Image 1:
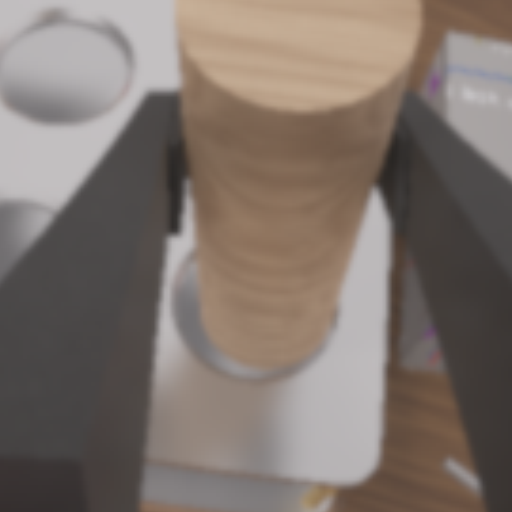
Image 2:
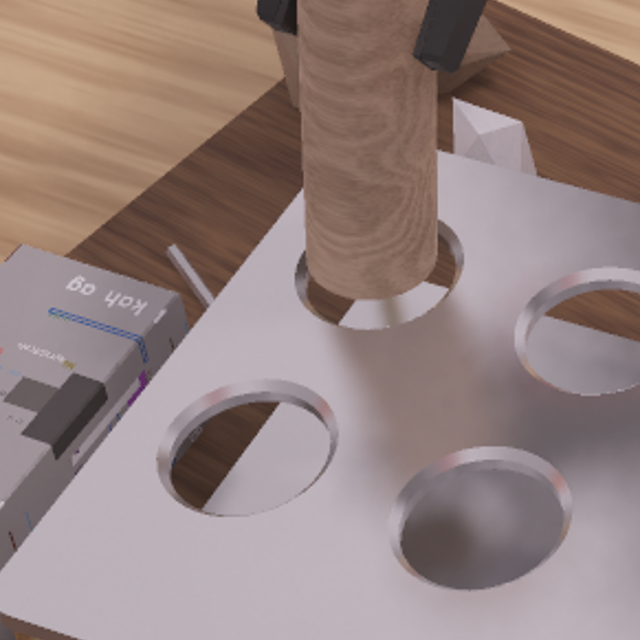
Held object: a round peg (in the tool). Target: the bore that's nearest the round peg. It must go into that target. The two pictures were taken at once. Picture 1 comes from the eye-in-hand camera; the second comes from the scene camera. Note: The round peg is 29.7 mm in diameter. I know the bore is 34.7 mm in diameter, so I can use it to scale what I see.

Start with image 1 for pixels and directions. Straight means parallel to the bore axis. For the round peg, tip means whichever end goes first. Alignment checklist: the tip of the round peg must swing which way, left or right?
left
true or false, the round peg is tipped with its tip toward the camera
false
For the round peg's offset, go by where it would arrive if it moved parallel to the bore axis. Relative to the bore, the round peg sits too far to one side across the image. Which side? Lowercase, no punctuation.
right
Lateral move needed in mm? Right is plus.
-2.8 mm
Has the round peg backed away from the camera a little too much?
No
